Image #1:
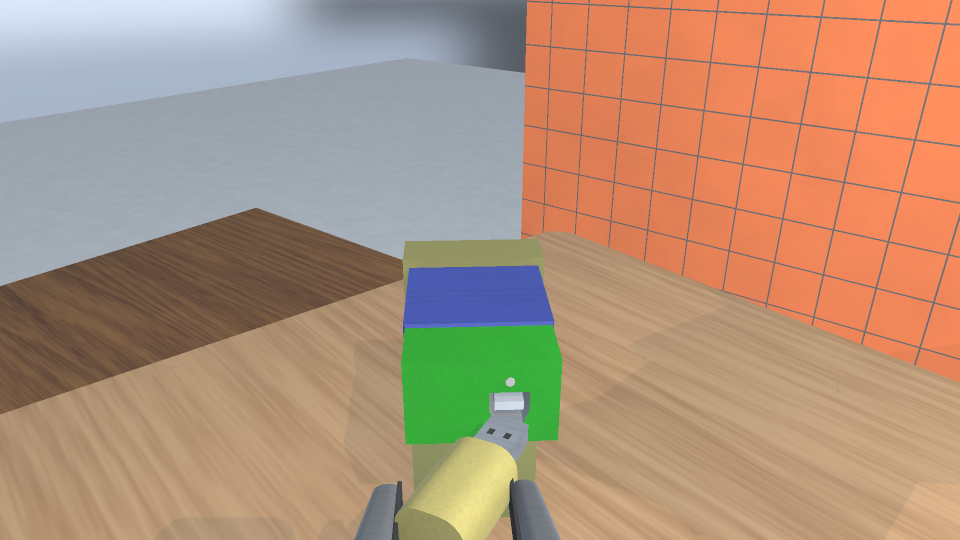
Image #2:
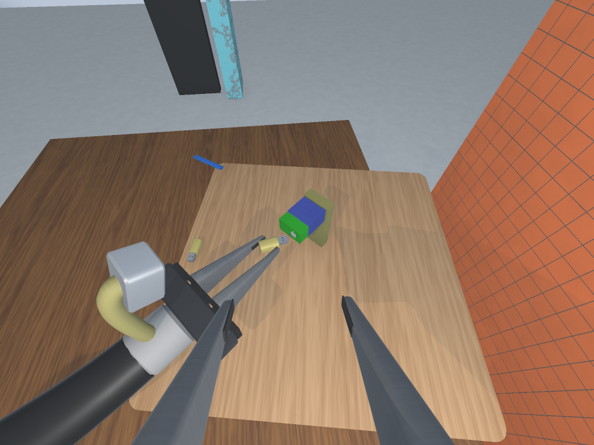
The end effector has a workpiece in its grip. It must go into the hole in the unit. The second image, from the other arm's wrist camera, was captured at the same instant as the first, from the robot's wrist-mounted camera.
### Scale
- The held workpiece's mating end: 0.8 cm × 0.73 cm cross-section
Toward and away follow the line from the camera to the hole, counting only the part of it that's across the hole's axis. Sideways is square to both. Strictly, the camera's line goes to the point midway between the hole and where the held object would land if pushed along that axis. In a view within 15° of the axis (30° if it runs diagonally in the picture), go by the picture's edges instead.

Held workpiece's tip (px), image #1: (510, 433)
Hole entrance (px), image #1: (509, 407)
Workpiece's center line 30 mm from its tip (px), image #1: (440, 528)
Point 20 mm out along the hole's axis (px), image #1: (518, 469)
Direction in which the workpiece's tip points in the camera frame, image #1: [0.43, -0.35, 0.83]
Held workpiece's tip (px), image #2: (287, 239)
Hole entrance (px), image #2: (293, 234)
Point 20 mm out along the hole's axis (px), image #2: (281, 245)
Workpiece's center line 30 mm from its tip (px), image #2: (263, 246)
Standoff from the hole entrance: 9 mm
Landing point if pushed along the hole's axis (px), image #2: (292, 234)
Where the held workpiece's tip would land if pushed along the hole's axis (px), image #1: (506, 406)
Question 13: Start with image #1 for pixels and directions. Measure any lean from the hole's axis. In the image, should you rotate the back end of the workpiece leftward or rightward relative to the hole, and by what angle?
Rightward, 28°
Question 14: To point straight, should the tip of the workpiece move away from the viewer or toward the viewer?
toward
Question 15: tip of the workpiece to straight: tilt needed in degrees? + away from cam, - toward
-6°
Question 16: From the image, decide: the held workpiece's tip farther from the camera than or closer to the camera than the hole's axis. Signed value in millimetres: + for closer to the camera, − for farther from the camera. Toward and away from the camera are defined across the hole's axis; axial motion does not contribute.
0
